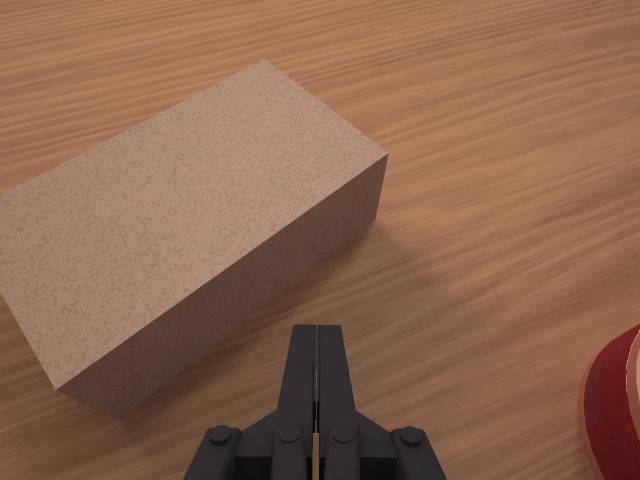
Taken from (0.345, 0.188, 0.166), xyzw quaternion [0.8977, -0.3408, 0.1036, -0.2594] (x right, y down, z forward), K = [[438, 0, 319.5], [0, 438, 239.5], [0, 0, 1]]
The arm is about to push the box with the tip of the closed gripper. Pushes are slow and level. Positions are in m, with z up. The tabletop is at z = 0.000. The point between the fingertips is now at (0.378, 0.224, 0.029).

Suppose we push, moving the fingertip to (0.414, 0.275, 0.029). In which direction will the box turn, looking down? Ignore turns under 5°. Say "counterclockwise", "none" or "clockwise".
counterclockwise

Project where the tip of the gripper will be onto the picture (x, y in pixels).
(300, 191)

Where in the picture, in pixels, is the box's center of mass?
(199, 218)

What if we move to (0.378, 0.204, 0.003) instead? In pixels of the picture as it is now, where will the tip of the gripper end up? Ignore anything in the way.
(355, 405)
